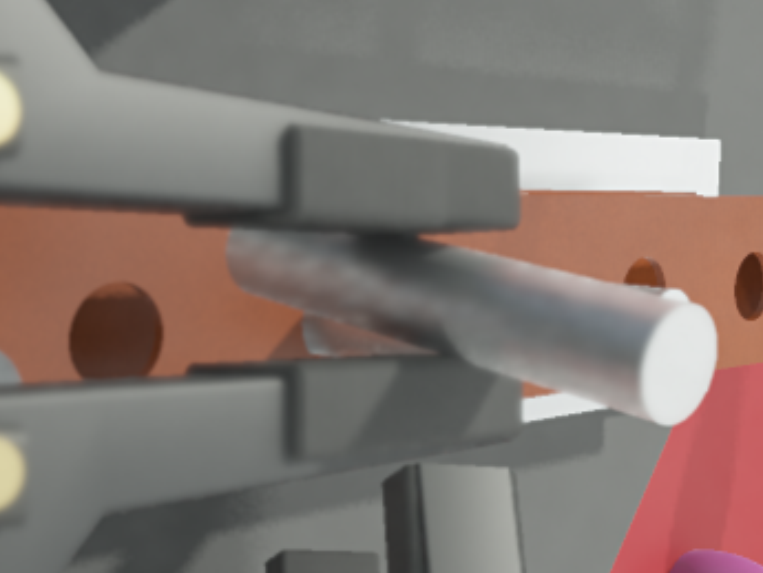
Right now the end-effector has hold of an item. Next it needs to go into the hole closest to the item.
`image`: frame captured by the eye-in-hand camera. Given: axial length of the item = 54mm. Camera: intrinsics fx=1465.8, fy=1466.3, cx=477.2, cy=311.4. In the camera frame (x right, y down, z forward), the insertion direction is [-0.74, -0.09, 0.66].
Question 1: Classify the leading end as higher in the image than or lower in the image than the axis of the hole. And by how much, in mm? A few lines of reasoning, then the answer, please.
Leading end at [264, 248], hole at [117, 337]
Gap along the axis ≈ 24.8 mm
Pushed straight in, it lands at [127, 234]
Its miss has a component of 103.5 px toward the top of the picture
Scale that way ≈ 8.53 px/mm
Offset = 103.5 / 8.53 = 12.1 mm
Final answer: Higher, 12.1 mm

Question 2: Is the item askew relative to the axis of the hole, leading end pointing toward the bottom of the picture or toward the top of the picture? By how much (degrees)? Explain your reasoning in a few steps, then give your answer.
Leading end at [264, 248]
50 mm back along its center line: [641, 354]
If it were straight, that would be at [651, 286]
The difference has a component of 67.8 px toward the bottom of the picture
At about 11.97 px/mm, that's 67.8 / 11.97 = 5.7 mm
Its back end leans asin(5.7 / 50) = 7° that way, so its leading end points toward the top of the picture
Final answer: Up, 7°
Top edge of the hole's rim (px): [125, 282]
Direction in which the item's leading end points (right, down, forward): [-0.73, -0.21, 0.65]
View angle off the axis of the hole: 35°
